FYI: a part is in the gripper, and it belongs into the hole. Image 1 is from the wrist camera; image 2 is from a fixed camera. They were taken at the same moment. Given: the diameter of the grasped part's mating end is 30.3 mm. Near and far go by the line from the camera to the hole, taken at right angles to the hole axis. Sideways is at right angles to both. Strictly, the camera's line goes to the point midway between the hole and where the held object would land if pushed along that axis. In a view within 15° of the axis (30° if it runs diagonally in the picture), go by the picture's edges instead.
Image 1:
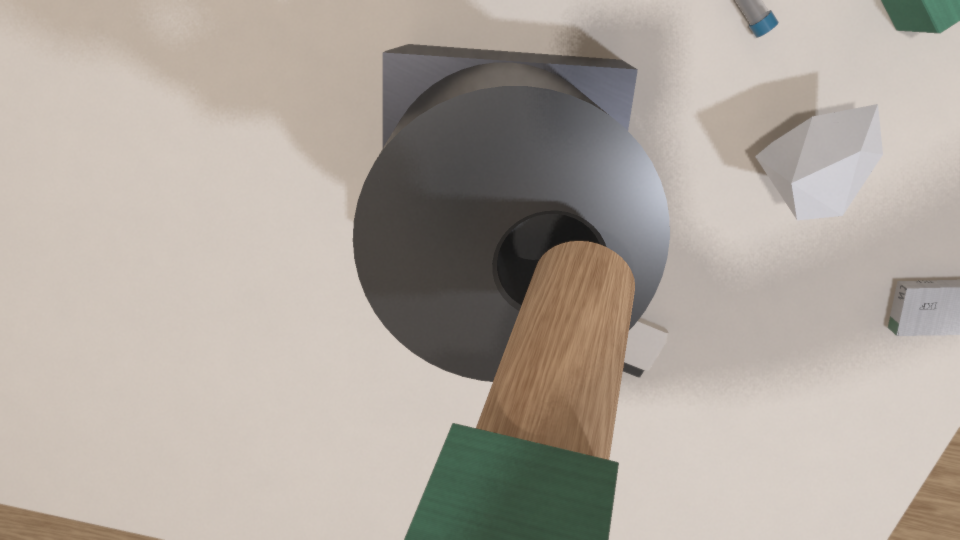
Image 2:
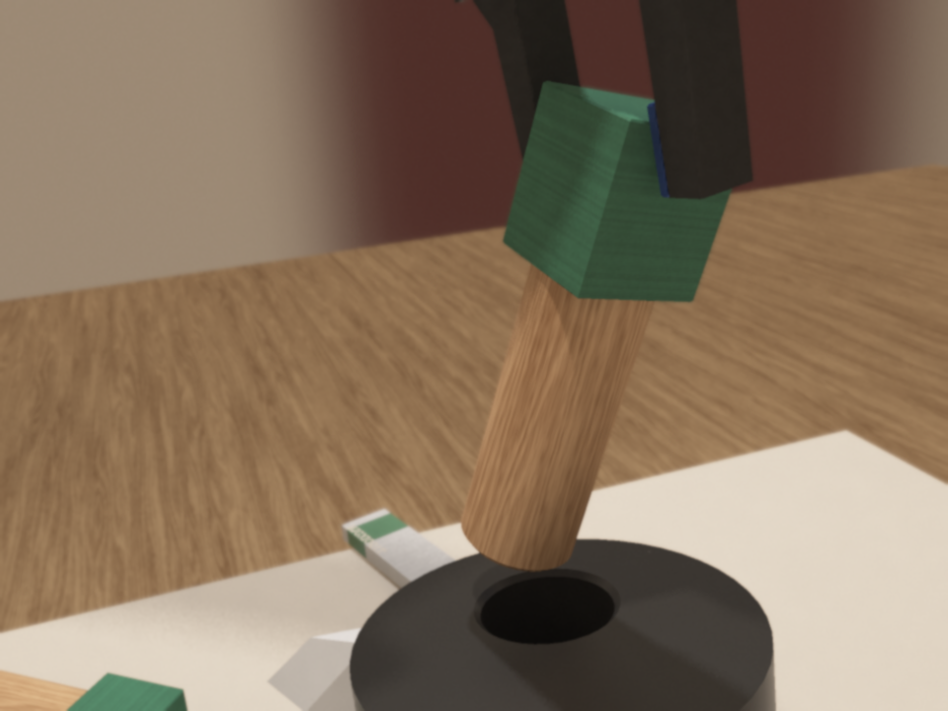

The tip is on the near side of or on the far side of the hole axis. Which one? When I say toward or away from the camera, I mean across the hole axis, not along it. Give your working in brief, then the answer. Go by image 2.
Image 2: tip at (515, 540), hole at (546, 603)
Image 1: tip at (584, 279), hole at (550, 266)
Let g be the gap along the axis, d the offset away from image 2's camera, and s the offset to the right in image 2
s ≈ -6.4 mm
In image 2 it looks 16.8 mm out along the axis: 0.87 g + 0.49 d + 0.01 s = 16.8
In image 1 it looks 8.8 mm across the axis (right is positive): 0.66 d - 0.75 s = 8.8
Solving: g = 16.0 mm, d = 6.1 mm
=> far side

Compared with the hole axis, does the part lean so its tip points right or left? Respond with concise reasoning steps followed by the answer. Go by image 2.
Tip at (515, 540)
50 mm back along its center line: (565, 371)
If it were straight, that would be at (494, 358)
The difference has a component of 68.6 px right
At about 4.06 px/mm, that's 68.6 / 4.06 = 16.9 mm
Its back end leans asin(16.9 / 50) = 20° that way, so its tip points left
=> left

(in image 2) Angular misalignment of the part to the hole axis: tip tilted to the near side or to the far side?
far side
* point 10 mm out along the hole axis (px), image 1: (554, 278)
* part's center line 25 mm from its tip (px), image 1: (570, 332)
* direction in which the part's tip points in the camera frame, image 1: [0.28, -0.57, 0.77]
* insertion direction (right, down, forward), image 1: [-0.01, -0.40, 0.92]
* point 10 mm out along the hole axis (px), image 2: (542, 569)
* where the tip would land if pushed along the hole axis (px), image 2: (521, 594)
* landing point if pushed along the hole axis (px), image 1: (576, 259)
